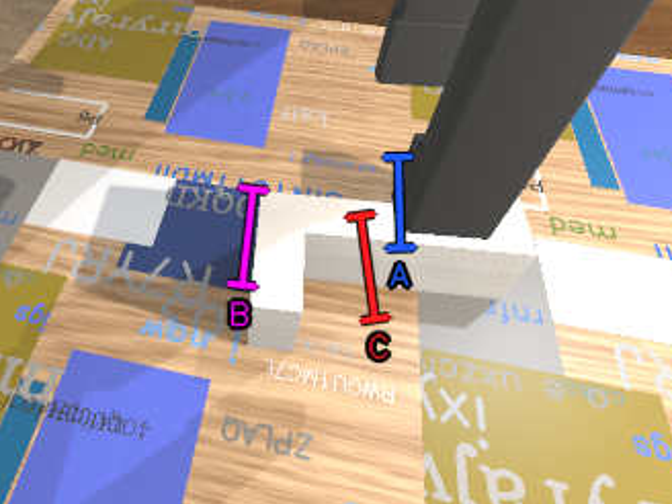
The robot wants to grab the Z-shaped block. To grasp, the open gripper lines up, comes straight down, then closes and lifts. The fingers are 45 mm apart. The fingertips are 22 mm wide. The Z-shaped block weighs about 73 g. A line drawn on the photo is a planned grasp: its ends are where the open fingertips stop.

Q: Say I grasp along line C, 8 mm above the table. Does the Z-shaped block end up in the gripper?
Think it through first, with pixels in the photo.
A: Open fingertips: (375, 318) and (360, 215)
Way in: clear.
The fingers overlap it by 24 mm from their tips.
Width at the pads: 16 mm
Once gripped, the pads press on it head-on.
Weight: about 73 g
Center of mass: (382, 245), 5 mm horizontally from the middle of where it's gripped
The pads can hold that.
Answer: Yes.
